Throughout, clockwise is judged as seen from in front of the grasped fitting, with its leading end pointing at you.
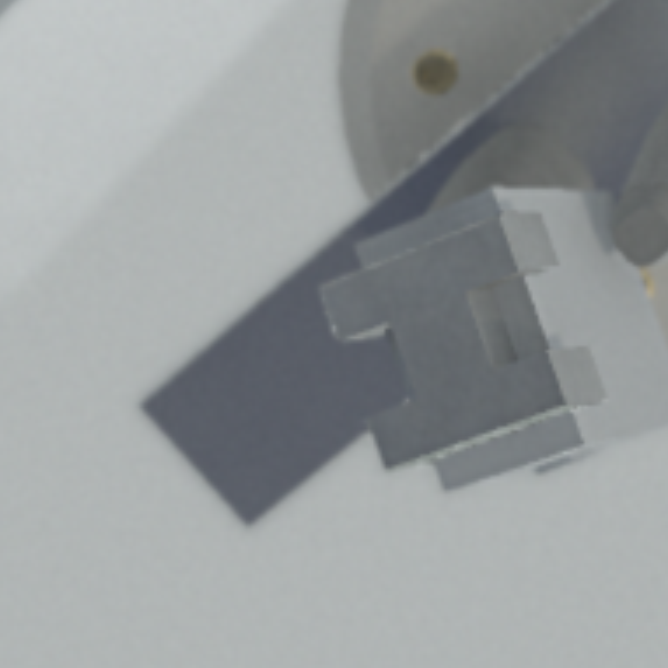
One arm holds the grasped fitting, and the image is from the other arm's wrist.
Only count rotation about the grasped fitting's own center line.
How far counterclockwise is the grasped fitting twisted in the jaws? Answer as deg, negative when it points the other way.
-18
